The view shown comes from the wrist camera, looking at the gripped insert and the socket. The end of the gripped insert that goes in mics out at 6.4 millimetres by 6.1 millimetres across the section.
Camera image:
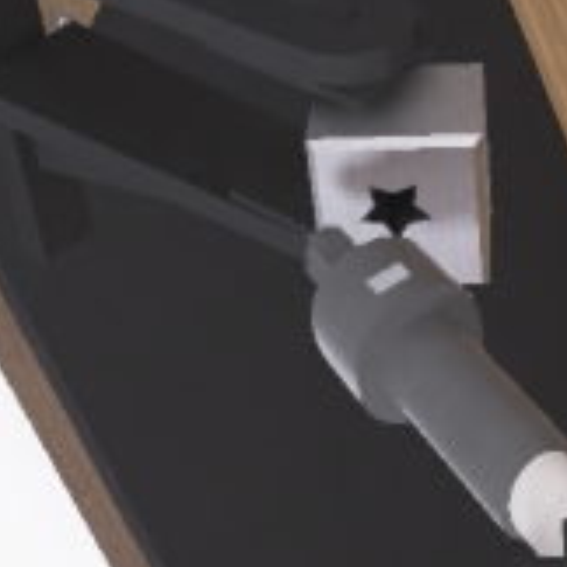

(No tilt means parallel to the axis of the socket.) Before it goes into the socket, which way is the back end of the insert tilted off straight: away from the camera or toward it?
The back end is tilted 8° toward the camera.
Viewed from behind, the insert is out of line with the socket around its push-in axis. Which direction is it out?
Counterclockwise
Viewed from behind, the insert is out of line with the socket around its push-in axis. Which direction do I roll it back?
Clockwise
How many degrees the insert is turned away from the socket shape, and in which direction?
7° counterclockwise
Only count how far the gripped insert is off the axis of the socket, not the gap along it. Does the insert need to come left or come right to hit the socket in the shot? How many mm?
Right, 8.4 mm
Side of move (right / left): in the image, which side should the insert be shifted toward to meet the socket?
Right
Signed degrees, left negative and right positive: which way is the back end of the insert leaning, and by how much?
+32°
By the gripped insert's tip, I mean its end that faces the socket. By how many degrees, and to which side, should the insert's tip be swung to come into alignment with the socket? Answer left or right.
32 degrees, right
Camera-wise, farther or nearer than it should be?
Nearer
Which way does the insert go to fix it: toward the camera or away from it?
Away from the camera, 2.1 mm.
